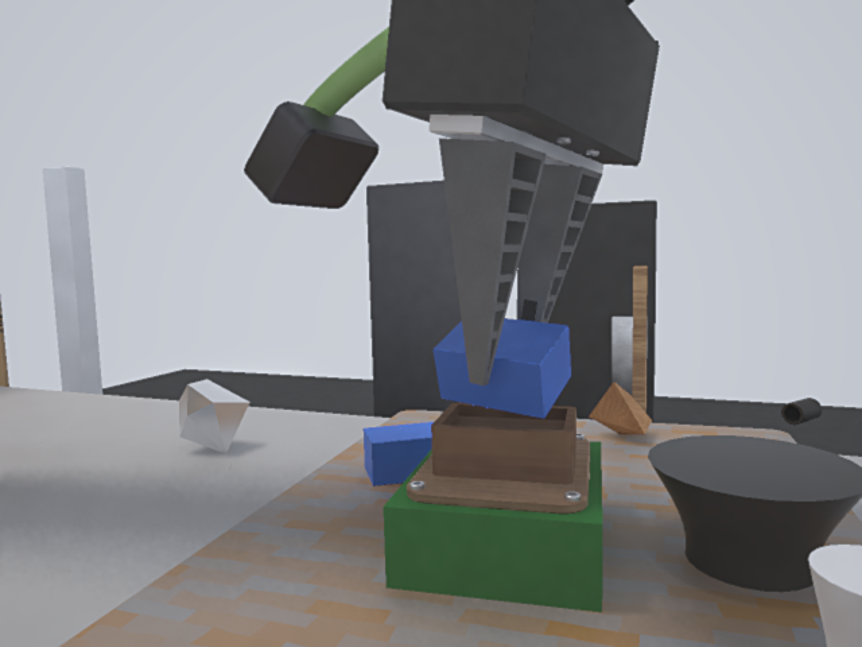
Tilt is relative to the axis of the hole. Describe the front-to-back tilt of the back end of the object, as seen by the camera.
Leaning toward the camera

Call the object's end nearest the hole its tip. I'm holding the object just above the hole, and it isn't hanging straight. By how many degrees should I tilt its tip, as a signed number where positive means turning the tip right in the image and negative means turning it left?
-5°

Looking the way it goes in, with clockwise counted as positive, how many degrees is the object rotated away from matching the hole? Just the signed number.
+17
